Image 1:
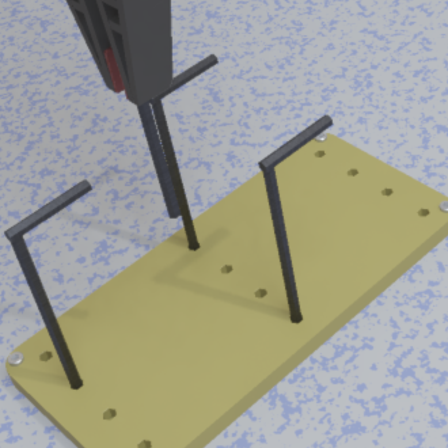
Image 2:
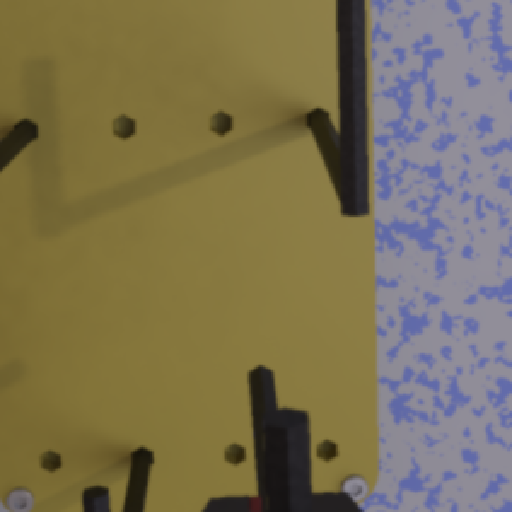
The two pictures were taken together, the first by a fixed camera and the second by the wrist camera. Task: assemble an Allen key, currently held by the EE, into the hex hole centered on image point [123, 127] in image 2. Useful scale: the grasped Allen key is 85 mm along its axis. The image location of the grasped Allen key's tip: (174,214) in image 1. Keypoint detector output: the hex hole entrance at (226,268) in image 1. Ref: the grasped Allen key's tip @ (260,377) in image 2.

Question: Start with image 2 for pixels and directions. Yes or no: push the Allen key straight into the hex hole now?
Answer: No. Move the Allen key 27.0 mm left and 29.2 mm up in the image. Then slide it straight in.
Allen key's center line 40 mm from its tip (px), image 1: (148,122)
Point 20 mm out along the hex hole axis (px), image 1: (217,233)
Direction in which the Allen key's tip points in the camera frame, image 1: [0.10, 0.74, 0.66]
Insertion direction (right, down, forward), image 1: [0.10, 0.76, 0.64]
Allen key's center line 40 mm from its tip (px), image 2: (273,495)
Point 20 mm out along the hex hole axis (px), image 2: (114,143)
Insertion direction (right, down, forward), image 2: [-0.01, -0.20, 0.98]
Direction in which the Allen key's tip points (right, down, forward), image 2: [-0.03, -0.22, 0.98]
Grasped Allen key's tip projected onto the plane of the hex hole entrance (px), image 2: (253,263)
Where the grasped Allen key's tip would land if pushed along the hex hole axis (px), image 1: (211,347)
